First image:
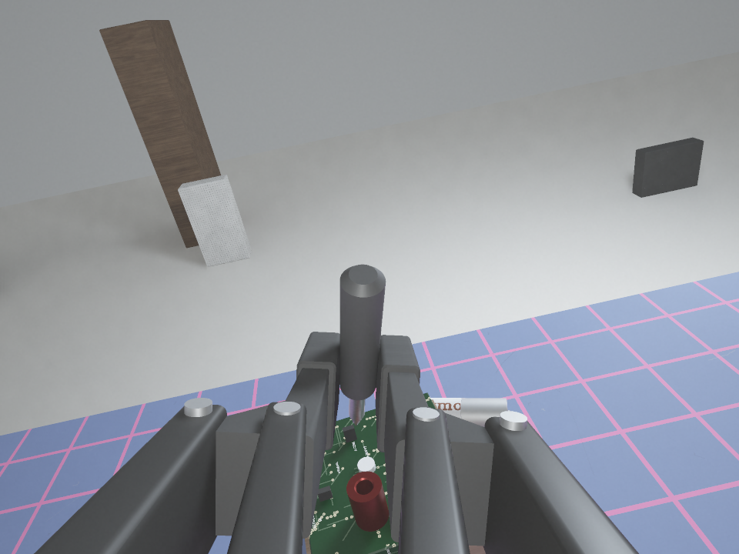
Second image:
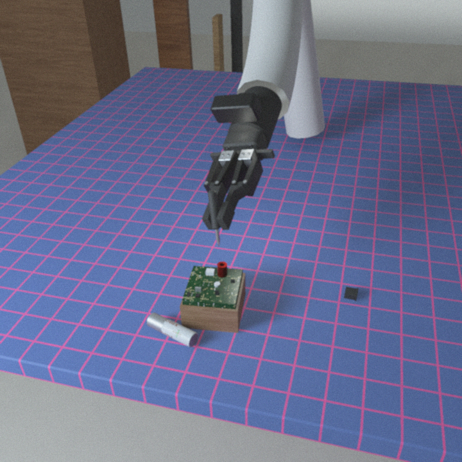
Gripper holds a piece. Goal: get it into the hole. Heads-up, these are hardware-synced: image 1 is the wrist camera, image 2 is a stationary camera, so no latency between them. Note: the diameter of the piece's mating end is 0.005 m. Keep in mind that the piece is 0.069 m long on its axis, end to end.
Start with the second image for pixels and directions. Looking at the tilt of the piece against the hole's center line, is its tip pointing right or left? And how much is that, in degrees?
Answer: 4° right

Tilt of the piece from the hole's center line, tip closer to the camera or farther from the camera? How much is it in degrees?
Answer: 20° closer

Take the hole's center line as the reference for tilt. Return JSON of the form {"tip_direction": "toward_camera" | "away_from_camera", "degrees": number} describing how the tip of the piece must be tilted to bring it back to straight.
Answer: {"tip_direction": "away_from_camera", "degrees": 20}
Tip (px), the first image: (356, 425)
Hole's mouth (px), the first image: (364, 486)
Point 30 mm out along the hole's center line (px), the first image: (347, 425)
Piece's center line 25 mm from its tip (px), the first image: (358, 382)
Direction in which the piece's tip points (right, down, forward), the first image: [-0.04, 0.71, 0.70]
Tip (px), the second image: (218, 246)
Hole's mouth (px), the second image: (222, 264)
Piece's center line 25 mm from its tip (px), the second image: (216, 226)
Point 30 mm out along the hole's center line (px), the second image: (221, 244)
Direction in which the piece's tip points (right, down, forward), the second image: [0.12, 0.96, 0.26]
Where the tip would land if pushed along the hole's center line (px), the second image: (219, 264)
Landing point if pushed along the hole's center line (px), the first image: (371, 482)

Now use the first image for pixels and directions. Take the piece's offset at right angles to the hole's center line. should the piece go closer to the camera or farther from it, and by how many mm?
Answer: closer to the camera, 0.6 mm

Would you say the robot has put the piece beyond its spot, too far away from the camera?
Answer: Yes
